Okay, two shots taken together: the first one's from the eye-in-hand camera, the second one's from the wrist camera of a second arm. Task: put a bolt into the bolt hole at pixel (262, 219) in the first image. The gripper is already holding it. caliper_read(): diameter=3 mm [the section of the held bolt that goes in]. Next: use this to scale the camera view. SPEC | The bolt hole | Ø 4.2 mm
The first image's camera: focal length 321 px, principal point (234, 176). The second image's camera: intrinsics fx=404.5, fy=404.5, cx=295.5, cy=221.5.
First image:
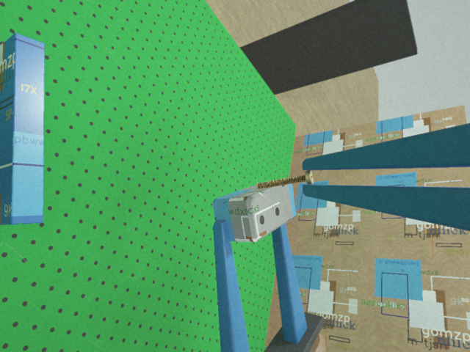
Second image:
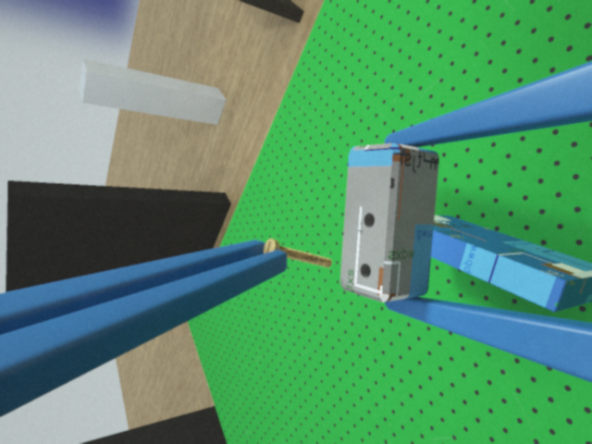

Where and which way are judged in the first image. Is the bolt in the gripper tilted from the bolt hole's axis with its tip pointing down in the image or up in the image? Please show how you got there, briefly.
Tip at (257, 186)
20 mm back along its center line: (303, 178)
If it were straight, that would be at (300, 182)
The difference has a component of 4.8 px up in the image
At about 2.48 px/mm, that's 4.8 / 2.48 = 1.9 mm
Its rear end leans asin(1.9 / 20) = 5° that way, so its tip points down in the image
So: Down

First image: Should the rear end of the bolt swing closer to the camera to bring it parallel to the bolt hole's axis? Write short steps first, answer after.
If it were straight, the bolt would be seen about 59° from end-on
It's seen about 72° from end-on
Its rear end leans 72 - 59 = 13° farther from the camera, so its tip points closer to the camera
So: Yes

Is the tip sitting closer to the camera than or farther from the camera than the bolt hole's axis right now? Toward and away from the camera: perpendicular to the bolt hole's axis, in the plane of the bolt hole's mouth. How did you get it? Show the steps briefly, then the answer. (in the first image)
The first image: tip at (257, 186), bolt hole at (262, 219)
The second image: tip at (329, 263), bolt hole at (365, 270)
Let g be the gap along the axis, d the offset away from the first image's camera, and s the offset downward in the first image
s ≈ -14.7 mm
In the first image it looks -1.5 mm out along the axis: 0.86 g + 0.51 d + 0.03 s = -1.5
In the second image it looks -3.4 mm across the axis (down is positive): -0.9 d + 0.44 s = -3.4
Solving: g = 0.8 mm, d = -3.4 mm
So: Closer

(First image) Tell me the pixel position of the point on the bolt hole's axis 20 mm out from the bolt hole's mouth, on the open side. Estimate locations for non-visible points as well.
(304, 219)

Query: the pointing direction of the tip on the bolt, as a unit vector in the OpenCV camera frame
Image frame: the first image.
[-0.91, 0.17, 0.37]

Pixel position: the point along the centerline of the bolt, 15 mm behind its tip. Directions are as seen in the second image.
(291, 253)

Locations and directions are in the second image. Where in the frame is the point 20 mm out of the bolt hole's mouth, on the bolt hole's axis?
(312, 275)

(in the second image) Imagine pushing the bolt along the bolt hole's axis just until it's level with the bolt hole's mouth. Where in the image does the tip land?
(331, 263)

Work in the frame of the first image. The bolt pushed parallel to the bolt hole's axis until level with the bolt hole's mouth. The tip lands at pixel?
(256, 186)
